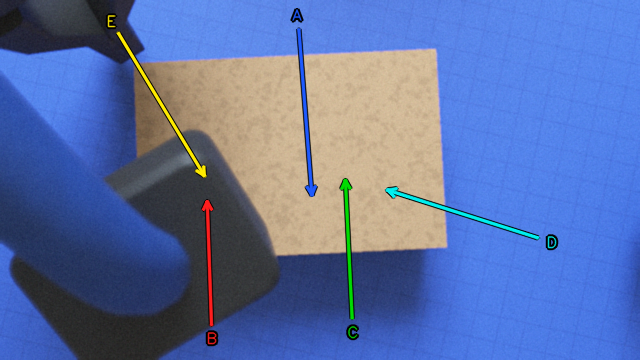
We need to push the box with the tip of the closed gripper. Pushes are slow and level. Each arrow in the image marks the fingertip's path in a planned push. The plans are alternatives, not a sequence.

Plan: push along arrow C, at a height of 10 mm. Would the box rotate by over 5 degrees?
Yes.

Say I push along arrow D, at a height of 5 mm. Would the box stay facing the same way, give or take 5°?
Yes
